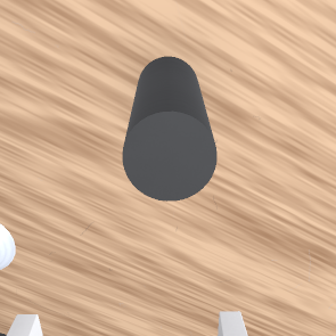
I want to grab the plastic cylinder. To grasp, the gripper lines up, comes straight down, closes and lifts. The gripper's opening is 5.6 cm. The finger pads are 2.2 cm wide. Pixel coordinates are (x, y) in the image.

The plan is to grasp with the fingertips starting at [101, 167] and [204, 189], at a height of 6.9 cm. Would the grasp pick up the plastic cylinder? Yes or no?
No
